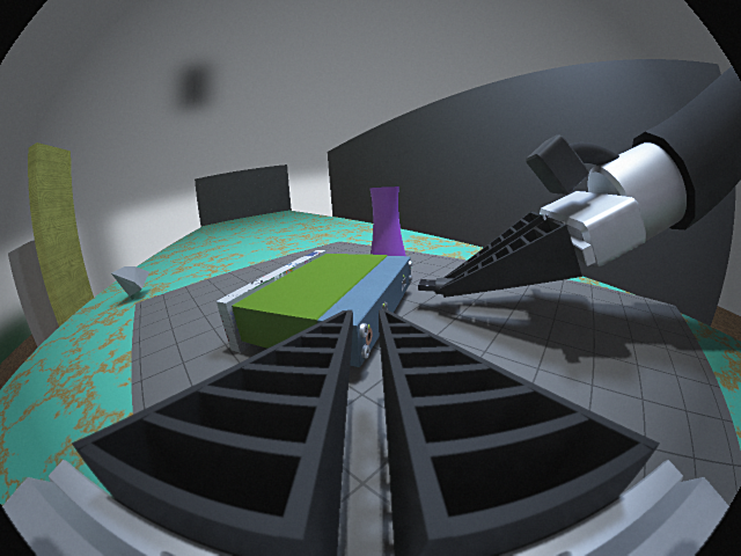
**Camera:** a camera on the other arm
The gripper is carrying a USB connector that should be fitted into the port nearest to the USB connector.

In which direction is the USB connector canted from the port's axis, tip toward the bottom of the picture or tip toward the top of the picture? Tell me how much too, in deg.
0°

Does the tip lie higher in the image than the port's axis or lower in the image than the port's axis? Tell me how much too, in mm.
0.0 mm

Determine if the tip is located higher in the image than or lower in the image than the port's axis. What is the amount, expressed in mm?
0.0 mm

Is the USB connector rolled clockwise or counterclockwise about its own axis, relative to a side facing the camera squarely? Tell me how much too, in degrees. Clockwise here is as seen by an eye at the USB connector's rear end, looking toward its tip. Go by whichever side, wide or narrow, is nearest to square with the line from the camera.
Can't tell exactly from this view: probably between 3° clockwise and 30° counterclockwise. A closer look or another angle would help.

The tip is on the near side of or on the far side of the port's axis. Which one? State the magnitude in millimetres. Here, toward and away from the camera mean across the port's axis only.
Can't tell exactly from this view: probably between 6.0 mm to the near side and 11.0 mm to the far side. A closer look or another angle would help.

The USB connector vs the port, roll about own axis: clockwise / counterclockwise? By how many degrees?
Unclear from this view: somewhere between 7° clockwise and 26° counterclockwise. A closer look or another angle would help.
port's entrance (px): x=403, y=283
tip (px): x=419, y=284
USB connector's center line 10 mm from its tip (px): x=433, y=285
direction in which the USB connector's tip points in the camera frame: [-0.93, -0.06, 0.35]
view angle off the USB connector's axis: 81°
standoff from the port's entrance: 11.6 mm
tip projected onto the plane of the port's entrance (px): x=403, y=283
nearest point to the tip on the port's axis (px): x=419, y=284
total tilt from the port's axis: 0°
